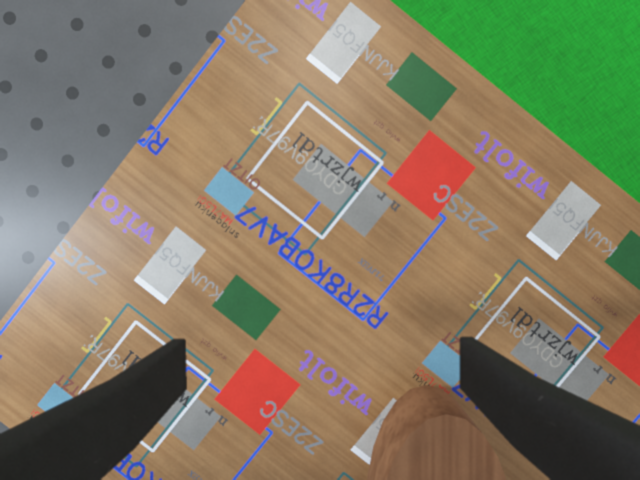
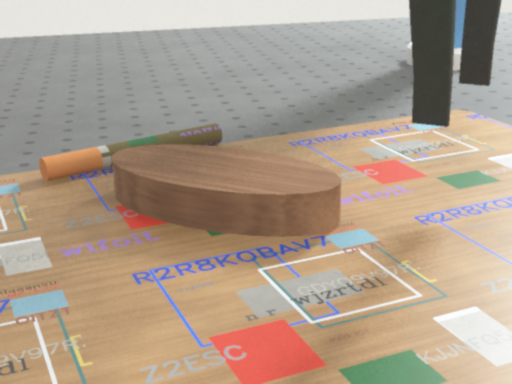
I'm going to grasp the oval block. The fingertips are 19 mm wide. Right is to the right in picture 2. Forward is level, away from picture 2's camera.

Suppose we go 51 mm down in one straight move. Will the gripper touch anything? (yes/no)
no
